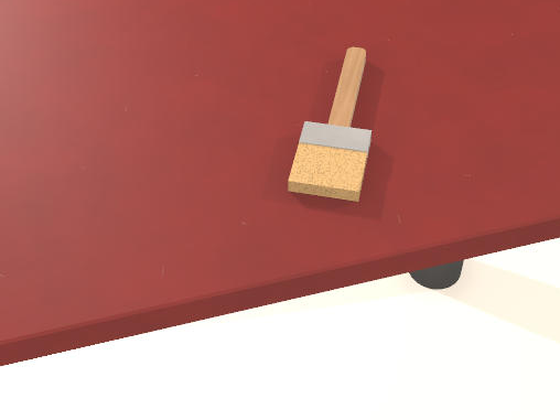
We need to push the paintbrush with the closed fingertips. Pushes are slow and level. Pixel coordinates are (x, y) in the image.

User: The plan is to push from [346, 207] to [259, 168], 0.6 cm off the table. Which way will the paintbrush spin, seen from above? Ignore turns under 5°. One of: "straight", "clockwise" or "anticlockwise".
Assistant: clockwise
